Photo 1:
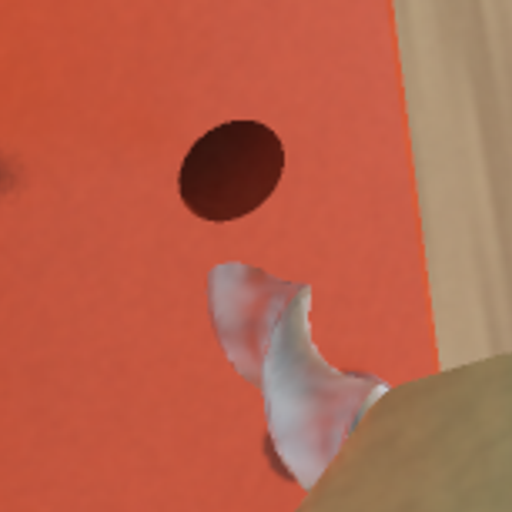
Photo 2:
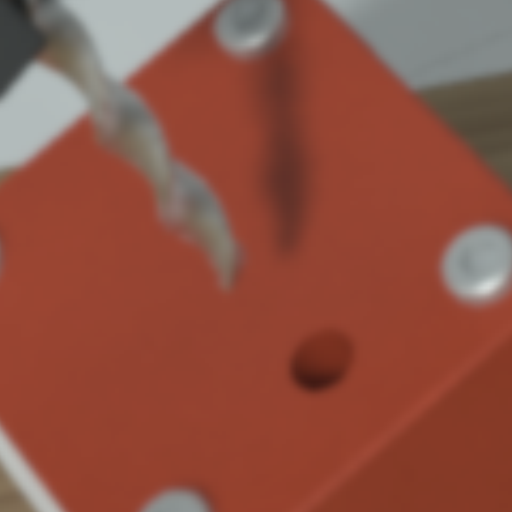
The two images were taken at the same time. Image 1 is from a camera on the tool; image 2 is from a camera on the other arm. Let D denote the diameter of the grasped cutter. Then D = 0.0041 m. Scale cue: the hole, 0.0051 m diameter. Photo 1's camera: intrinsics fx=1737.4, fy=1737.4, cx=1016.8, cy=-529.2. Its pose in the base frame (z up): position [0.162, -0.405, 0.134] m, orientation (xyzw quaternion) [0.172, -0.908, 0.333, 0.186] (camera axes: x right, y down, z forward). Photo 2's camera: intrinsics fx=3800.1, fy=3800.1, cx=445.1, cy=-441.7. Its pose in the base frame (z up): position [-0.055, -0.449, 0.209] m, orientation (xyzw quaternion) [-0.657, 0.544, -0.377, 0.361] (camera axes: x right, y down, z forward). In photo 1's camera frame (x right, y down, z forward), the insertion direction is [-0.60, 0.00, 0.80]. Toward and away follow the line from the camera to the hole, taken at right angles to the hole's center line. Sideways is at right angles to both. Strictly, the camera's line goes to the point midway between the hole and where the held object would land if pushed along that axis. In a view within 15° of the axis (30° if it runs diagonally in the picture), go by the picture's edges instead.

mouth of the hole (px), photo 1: [232, 170]
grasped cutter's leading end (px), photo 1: [247, 288]
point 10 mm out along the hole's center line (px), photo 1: [283, 238]
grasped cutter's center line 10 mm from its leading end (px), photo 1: [306, 381]
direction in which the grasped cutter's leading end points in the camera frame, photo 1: [-0.59, 0.00, 0.80]
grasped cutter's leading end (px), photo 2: [232, 266]
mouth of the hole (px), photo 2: [322, 360]
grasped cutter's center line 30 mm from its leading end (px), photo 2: [41, 20]
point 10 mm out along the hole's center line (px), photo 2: [266, 287]
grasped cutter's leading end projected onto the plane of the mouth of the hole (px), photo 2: [297, 351]
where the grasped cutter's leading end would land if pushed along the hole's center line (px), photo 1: [190, 202]
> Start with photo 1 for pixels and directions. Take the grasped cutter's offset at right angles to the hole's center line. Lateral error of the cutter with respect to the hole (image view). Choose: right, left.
Left
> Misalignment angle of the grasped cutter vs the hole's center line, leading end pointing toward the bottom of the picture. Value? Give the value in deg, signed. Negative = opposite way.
-0.2
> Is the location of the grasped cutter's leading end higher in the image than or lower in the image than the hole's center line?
lower
